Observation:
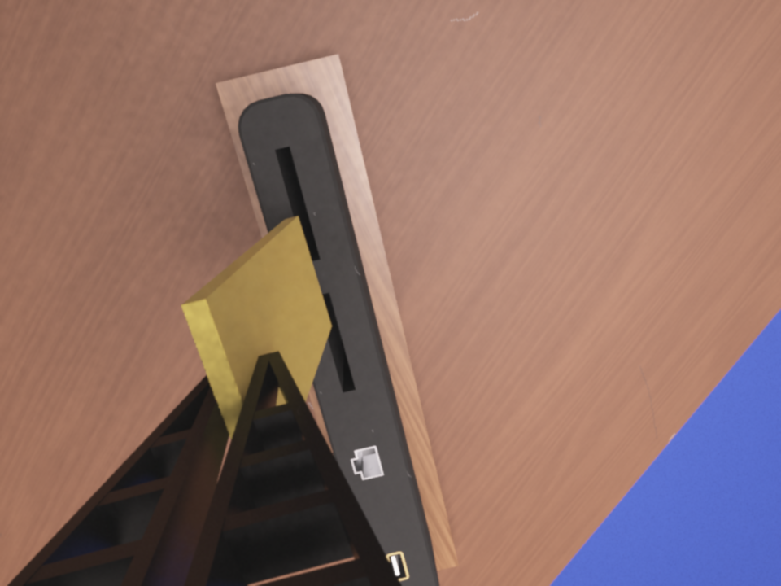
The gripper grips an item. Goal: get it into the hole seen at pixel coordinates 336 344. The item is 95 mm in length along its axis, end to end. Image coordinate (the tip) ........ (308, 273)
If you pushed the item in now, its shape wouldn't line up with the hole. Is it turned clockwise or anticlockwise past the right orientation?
It's turned anticlockwise past it.
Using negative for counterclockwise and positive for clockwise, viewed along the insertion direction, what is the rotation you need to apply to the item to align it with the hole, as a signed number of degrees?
+2°
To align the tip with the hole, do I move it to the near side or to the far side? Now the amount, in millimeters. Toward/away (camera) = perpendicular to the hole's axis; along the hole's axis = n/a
Far side, 27.4 mm
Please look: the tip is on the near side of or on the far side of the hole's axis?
Near side
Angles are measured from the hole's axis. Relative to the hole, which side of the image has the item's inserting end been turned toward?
Right
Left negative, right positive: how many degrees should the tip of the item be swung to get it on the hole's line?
-5°
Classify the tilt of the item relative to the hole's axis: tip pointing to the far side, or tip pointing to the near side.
Far side
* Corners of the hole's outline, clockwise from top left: (315, 295), (329, 292), (355, 389), (342, 392)
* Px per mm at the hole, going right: 2.8
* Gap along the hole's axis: 9.4 mm
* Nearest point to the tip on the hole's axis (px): (335, 354)
